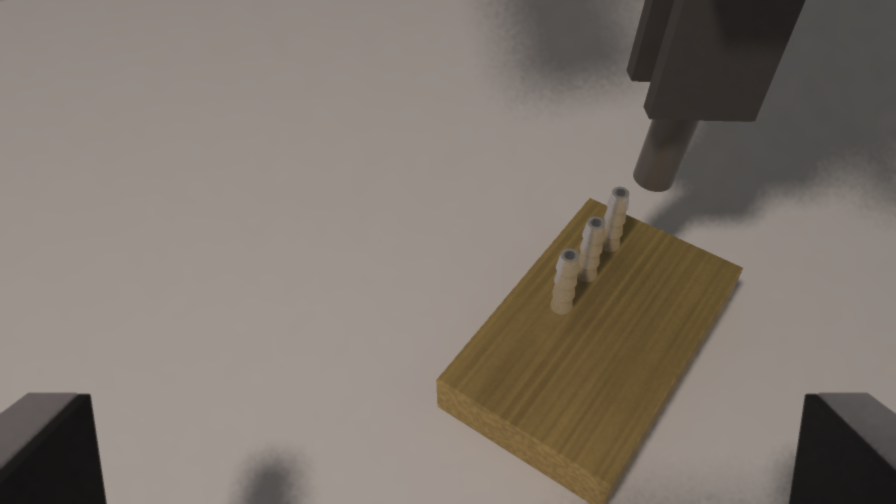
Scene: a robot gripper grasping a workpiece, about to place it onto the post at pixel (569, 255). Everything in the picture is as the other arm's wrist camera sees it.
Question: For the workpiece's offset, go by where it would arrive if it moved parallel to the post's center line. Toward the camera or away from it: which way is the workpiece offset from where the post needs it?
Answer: Away
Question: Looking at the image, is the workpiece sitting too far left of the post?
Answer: No
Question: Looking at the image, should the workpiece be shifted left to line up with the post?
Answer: Yes
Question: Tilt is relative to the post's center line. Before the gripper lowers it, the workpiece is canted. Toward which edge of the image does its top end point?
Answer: Right
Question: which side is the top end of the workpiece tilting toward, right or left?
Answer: right
